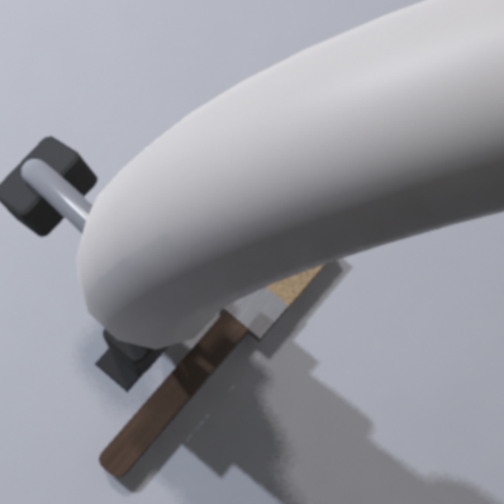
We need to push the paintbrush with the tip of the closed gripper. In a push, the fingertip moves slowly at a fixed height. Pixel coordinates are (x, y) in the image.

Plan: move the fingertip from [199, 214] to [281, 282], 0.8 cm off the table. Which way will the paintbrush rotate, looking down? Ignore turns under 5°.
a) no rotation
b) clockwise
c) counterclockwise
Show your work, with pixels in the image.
In the image, it goes mostly right.
The center of mass is at [228, 331].
The push's line passes above the center of mass.
Pushing right, above the center of mass, turns it clockwise.
Answer: b
